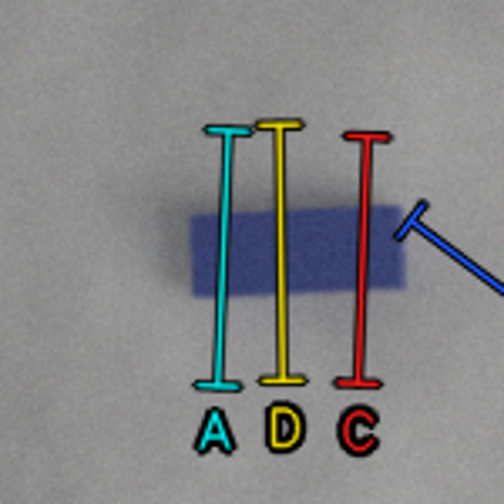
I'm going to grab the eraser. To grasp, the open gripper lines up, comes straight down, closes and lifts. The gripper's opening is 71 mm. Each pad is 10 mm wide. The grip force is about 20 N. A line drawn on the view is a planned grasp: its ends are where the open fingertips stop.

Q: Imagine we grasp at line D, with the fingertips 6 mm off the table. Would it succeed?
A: Yes
